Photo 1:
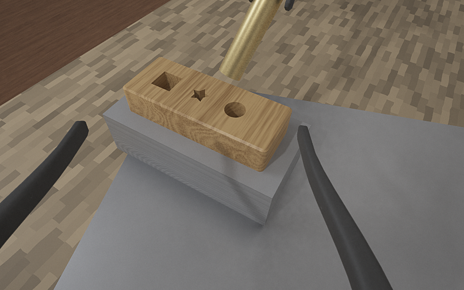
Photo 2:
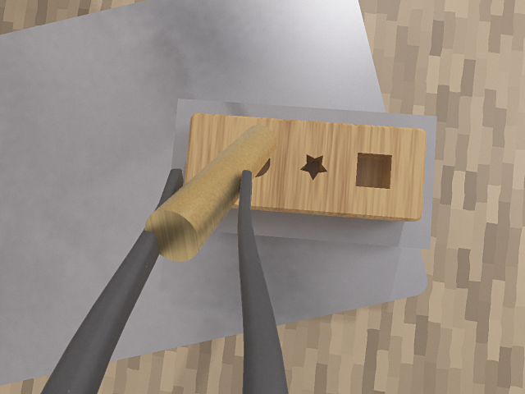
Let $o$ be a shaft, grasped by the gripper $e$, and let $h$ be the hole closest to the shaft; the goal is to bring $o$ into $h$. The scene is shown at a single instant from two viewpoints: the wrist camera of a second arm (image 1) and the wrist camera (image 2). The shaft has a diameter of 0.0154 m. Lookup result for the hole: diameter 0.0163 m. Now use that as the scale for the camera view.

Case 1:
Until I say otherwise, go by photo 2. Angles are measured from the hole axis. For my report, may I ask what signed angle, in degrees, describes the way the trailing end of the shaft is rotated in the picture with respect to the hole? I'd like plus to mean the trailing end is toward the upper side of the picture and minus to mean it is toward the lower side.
-29°
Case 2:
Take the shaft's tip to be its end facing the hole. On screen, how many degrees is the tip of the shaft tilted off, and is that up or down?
29°, up
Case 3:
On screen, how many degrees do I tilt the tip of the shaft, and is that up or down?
29°, down
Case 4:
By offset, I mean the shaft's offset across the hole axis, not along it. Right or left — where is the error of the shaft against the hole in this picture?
Right
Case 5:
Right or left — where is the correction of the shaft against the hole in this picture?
Left
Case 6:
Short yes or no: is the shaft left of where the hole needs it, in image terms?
No
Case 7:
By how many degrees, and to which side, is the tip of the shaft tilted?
14° to the right
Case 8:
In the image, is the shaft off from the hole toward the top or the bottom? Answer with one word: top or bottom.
top
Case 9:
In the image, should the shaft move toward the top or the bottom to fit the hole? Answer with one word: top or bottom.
bottom
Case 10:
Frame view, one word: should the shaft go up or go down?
down
